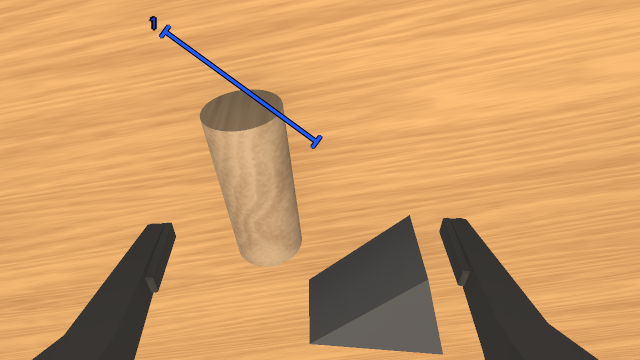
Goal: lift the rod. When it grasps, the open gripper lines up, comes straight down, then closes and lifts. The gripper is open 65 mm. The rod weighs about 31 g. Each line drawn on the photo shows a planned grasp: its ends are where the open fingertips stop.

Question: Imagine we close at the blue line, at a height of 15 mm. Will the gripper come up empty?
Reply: Yes.
